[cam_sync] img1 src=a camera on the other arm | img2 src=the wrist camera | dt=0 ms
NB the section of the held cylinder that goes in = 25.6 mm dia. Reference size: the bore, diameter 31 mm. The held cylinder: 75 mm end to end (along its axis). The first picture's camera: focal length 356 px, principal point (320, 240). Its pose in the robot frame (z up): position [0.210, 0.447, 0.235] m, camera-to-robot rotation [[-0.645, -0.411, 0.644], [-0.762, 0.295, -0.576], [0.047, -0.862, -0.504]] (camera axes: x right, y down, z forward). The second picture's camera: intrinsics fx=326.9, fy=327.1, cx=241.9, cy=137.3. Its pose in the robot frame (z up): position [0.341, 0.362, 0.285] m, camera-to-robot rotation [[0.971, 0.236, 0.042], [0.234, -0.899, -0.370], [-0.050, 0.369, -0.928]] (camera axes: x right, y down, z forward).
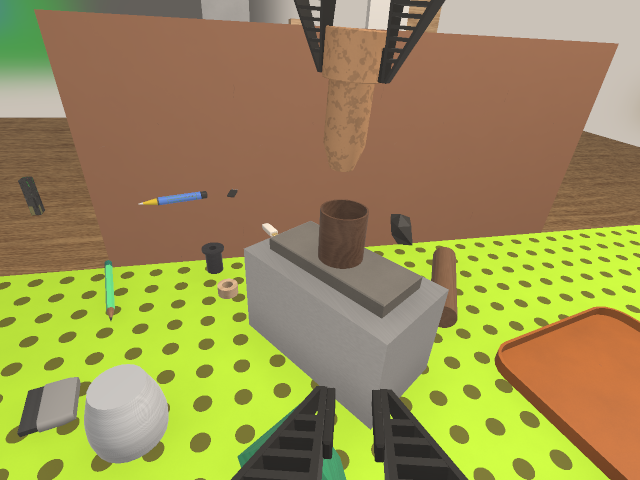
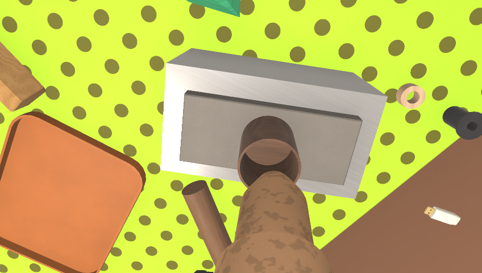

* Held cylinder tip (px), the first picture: (341, 167)
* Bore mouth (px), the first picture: (344, 209)
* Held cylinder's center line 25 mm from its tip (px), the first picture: (346, 127)
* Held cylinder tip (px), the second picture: (273, 186)
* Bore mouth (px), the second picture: (269, 168)
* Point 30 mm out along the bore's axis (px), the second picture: (270, 199)
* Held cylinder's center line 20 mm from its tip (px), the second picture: (273, 214)
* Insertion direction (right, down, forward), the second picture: [0.05, -0.37, 0.93]
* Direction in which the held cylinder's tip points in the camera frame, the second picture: [0.09, -0.37, 0.92]
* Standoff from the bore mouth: 31.1 mm
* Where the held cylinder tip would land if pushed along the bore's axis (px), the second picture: (271, 156)
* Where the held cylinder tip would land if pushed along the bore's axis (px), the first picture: (337, 212)

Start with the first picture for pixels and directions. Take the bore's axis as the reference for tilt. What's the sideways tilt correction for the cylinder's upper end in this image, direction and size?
Left, 2°

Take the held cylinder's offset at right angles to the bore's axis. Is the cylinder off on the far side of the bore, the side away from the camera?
No

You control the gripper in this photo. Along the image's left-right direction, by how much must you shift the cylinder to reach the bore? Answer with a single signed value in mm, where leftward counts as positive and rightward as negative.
-4.4 mm

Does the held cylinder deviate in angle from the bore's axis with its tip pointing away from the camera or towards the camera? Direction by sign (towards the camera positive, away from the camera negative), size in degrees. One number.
-1

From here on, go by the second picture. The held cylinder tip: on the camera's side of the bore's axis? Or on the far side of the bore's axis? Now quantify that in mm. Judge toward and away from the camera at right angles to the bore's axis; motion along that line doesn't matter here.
6.8 mm to the camera's side
